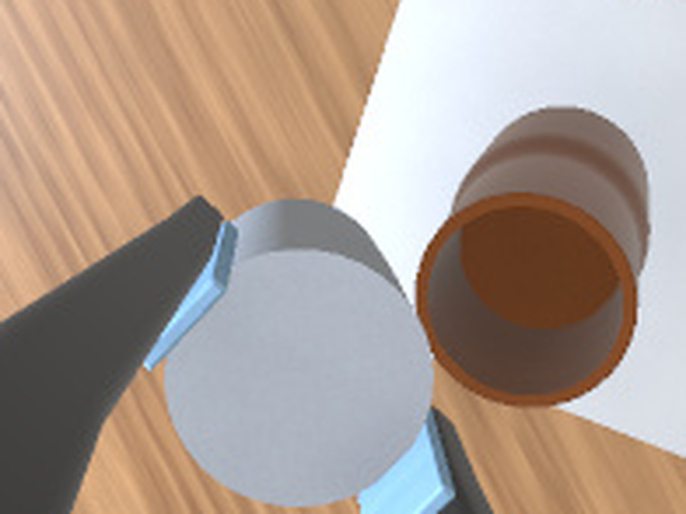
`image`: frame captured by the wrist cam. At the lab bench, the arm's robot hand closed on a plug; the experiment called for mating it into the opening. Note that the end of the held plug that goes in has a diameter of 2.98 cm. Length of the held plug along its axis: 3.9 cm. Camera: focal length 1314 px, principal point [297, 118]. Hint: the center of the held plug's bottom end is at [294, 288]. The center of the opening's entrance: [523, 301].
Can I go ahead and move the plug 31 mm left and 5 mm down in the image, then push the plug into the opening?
Not yet. That move goes the wrong way. Swing the plug's tail end 15° left, pivoting on its leading end. Move the plug 31 mm right and 5 mm down in the image. Then slide it straight in.
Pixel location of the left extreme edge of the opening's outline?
[427, 295]
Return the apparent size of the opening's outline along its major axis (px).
198 px
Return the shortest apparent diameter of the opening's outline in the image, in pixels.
186 px
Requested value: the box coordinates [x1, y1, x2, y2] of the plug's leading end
[202, 198, 386, 377]
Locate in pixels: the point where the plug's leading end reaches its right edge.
[387, 287]
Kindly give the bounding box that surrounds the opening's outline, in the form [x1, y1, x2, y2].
[427, 206, 623, 395]
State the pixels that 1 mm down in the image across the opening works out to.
6.2
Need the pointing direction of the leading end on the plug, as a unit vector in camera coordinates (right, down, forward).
[-0.02, -0.15, 0.99]
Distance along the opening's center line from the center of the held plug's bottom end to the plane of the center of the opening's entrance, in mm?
21 mm
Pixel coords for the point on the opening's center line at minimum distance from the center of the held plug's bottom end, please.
[510, 339]
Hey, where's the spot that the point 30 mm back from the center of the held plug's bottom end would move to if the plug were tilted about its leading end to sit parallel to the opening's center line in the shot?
[233, 347]
